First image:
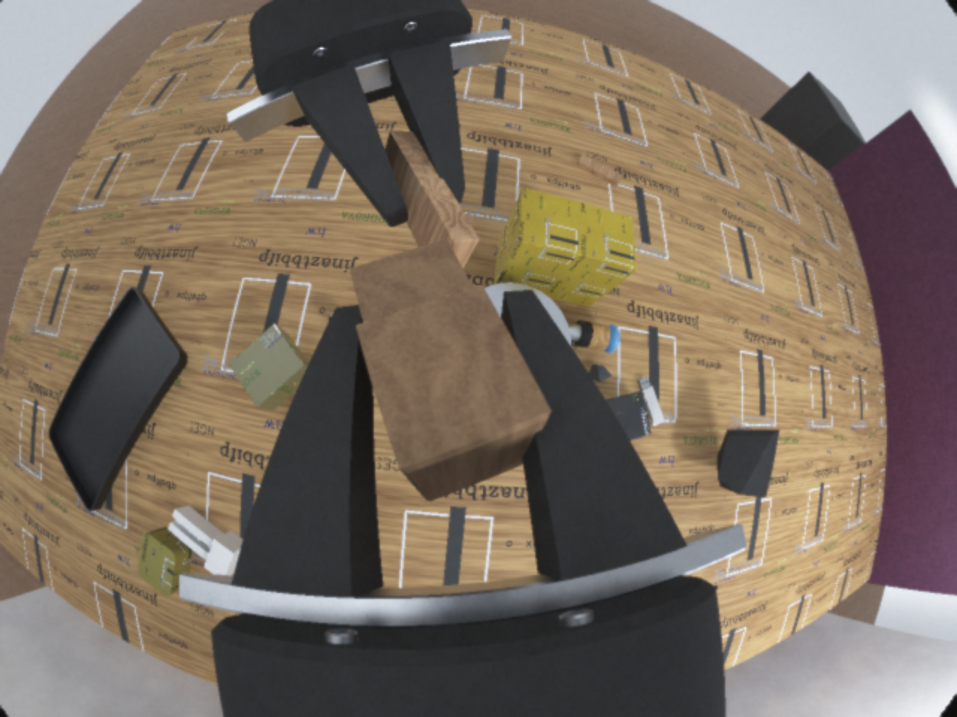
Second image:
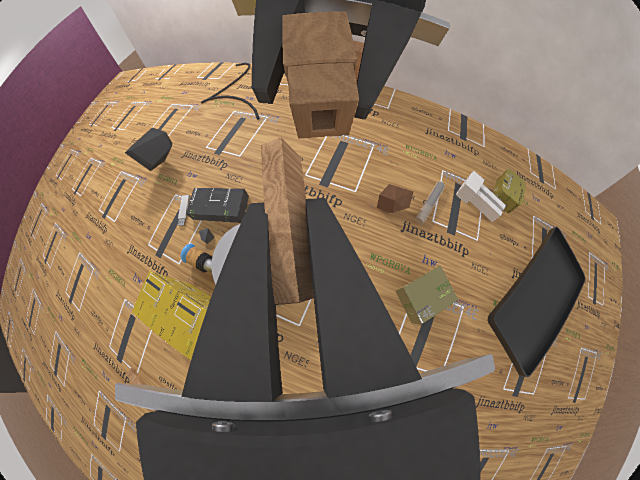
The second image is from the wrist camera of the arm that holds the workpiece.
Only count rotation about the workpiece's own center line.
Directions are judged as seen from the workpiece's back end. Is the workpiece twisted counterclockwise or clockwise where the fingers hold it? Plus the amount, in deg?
counterclockwise, 23°
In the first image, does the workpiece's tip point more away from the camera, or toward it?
toward
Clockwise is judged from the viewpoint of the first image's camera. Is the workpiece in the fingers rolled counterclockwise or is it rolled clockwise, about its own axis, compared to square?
clockwise
